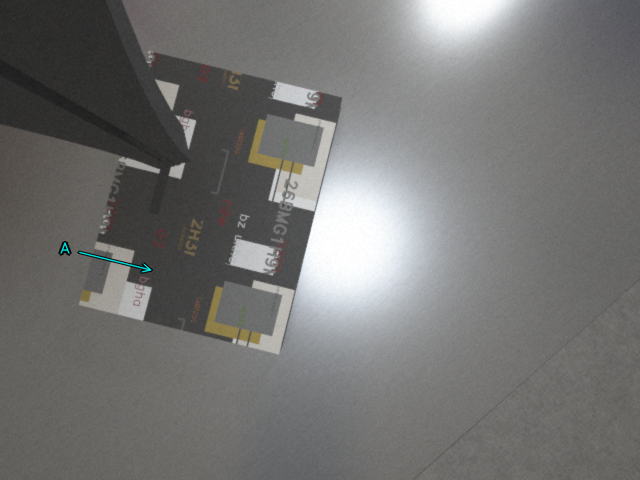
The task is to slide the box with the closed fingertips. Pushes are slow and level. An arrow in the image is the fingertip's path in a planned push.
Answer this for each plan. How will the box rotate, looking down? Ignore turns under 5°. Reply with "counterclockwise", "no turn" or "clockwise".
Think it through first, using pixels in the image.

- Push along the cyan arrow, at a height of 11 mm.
Center of mass: (217, 202)
Path: (79, 252) to (150, 269)
Looking along the push, its line passes 57 mm right of the center of mass.
Pushing on the right turns it counterclockwise.
Answer: counterclockwise
